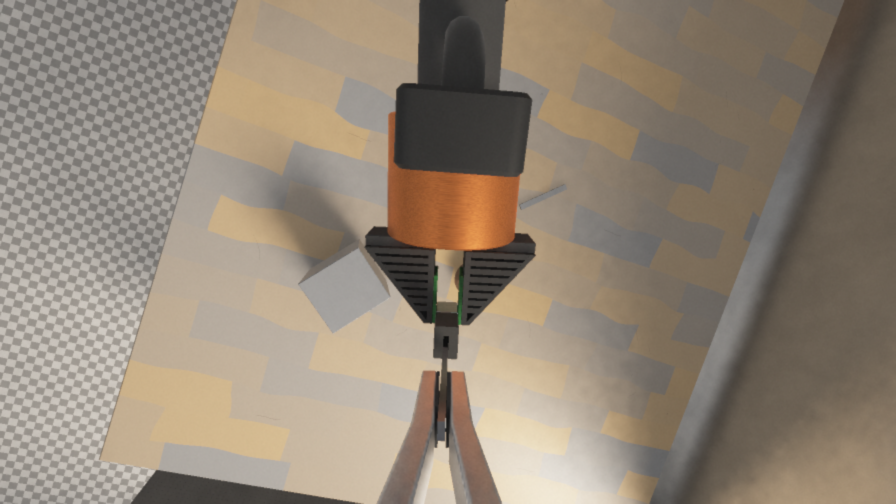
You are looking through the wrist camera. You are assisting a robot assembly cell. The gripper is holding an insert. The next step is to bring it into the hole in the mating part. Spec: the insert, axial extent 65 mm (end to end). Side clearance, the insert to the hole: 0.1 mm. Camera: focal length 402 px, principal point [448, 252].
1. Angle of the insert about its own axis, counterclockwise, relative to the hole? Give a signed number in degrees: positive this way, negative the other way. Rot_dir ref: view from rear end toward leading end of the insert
1.2
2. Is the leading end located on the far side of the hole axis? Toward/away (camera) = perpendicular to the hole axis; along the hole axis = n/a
yes
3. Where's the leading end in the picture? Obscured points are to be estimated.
[445, 354]
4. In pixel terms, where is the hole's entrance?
[445, 342]
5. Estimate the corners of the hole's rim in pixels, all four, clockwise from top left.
[443, 335], [449, 336], [448, 350], [442, 349]
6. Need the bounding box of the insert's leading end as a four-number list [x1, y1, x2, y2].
[442, 347, 448, 360]
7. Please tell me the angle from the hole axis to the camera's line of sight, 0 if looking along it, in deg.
20.8 degrees
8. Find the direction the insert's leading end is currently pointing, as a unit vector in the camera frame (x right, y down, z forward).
[0.01, -0.14, 0.99]
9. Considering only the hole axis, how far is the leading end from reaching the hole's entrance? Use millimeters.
3 mm
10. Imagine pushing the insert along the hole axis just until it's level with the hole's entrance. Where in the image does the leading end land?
[445, 351]
